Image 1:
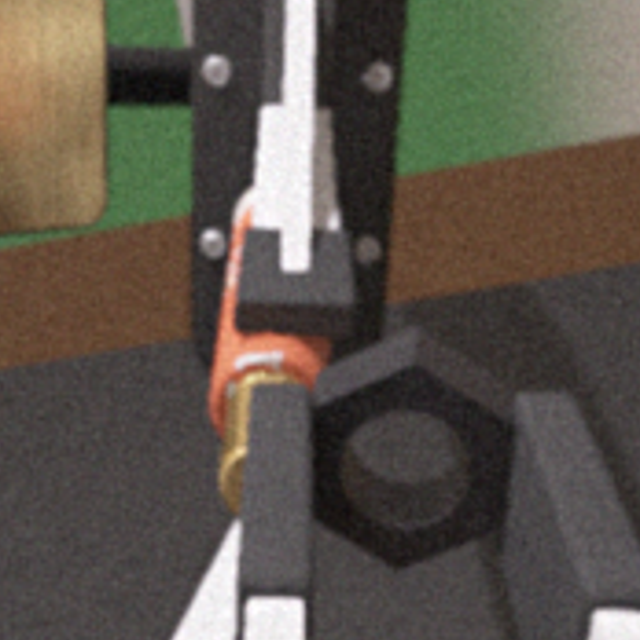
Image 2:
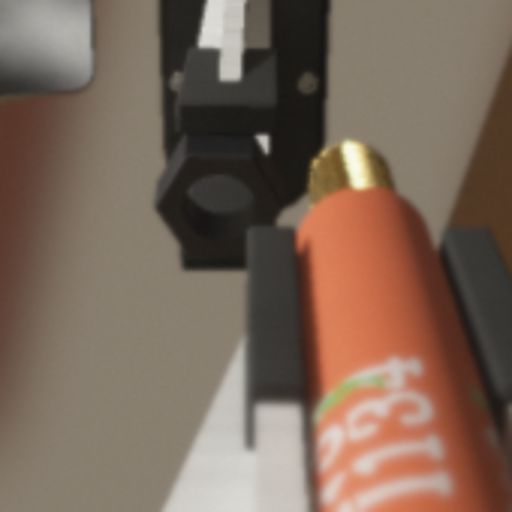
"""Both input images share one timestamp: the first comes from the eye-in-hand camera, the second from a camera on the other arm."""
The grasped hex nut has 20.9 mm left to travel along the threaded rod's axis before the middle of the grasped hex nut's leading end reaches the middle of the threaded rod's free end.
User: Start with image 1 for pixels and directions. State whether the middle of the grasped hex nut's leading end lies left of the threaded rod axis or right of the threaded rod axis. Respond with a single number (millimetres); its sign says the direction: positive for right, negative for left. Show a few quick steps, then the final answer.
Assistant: Leading end at (408, 428), threaded rod at (266, 486)
Gap along the axis ≈ 20.9 mm
Pushed straight on, it lands at (393, 342)
Its miss has a component of 133.6 px right
Scale that way ≈ 9.93 px/mm
Offset = 133.6 / 9.93 = 13.5 mm
Answer: 13.5
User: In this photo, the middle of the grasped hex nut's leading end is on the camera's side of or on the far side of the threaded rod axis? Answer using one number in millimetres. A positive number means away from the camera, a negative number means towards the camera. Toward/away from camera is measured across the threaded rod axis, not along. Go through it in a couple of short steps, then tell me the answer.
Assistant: Image 1: leading end at (408, 428), threaded rod at (266, 486)
Image 2: leading end at (219, 208), threaded rod at (349, 180)
Let g be the gap along the axis, d the offset away from image 1's camera, and s the offset to the right in image 1
s ≈ 13.5 mm
In image 1 it looks -5.4 mm out along the axis: 0.44 g + 0.89 d - 0.09 s = -5.4
In image 2 it looks -0.2 mm out along the axis: 0.35 g - 0.29 d - 0.89 s = -0.2
Solving: g = 21.2 mm, d = -15.2 mm
Answer: -15.2
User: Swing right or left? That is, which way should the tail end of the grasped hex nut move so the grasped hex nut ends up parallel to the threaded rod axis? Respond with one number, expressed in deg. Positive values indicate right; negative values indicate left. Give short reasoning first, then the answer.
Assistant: Leading end at (408, 428)
10 mm back along its center line: (404, 479)
If it were straight, that would be at (417, 480)
The difference has a component of 12.9 px left
At about 12.82 px/mm, that's 12.9 / 12.82 = 1.0 mm
Its tail end leans asin(1.0 / 10) = 6° that way, so its leading end points right
Answer: 6
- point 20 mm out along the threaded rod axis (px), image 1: (262, 583)
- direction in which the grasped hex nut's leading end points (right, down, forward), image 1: [0.12, -0.44, 0.89]
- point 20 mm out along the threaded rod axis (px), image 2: (339, 127)
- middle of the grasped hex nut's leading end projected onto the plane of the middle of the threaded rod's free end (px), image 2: (213, 271)
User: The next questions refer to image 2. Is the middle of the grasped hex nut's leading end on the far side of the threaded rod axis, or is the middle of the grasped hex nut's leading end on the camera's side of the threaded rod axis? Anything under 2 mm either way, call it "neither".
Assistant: far side
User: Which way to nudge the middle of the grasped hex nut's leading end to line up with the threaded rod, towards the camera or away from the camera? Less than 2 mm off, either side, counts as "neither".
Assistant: towards
